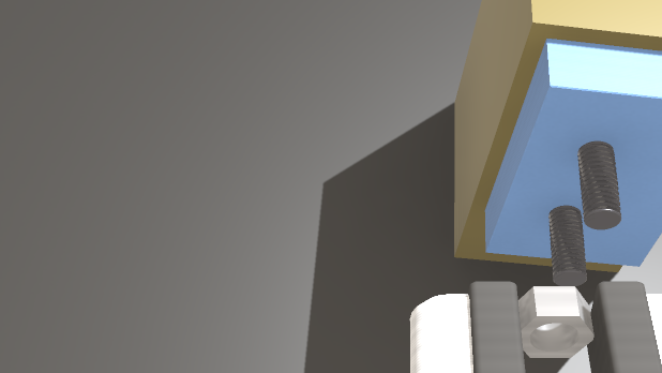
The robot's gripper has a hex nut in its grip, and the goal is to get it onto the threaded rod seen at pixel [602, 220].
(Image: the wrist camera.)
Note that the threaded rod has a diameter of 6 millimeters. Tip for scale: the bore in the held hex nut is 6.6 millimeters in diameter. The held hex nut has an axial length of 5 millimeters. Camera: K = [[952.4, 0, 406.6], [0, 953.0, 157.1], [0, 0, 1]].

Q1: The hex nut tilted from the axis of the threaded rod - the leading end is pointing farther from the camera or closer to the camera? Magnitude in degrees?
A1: 9 degrees farther
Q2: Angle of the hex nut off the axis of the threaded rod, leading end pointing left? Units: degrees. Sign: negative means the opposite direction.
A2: 4
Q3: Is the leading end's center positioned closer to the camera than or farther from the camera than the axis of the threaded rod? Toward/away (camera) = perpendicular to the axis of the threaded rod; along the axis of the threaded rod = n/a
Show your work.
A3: Leading end at [550, 306], threaded rod at [602, 220]
Gap along the axis ≈ 19.1 mm
Pushed straight on, it lands at [543, 190]
Its miss has a component of 34.8 px closer to the camera
Scale that way ≈ 3.57 px/mm
Offset = 34.8 / 3.57 = 9.7 mm
Answer: Closer
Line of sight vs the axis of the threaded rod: 58 degrees
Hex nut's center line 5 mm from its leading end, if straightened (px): [552, 340]
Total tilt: 10 degrees
